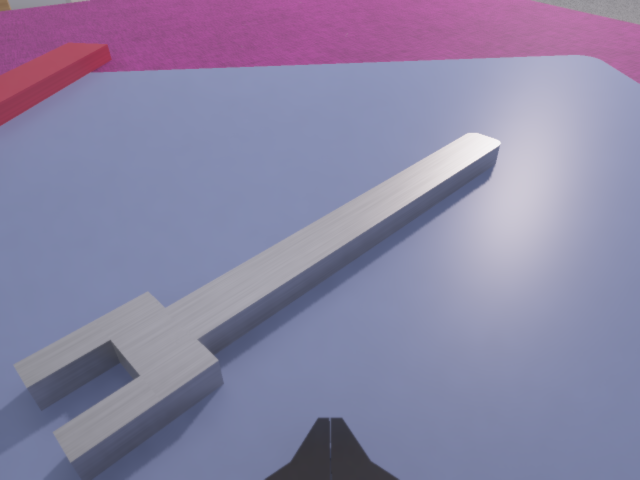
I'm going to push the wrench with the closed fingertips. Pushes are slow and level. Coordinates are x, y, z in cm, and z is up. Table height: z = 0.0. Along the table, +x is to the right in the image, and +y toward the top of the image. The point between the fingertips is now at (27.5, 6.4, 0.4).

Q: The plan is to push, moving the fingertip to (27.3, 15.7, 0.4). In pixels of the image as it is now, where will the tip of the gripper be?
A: (322, 237)

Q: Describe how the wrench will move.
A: It slides along with almost no turn.
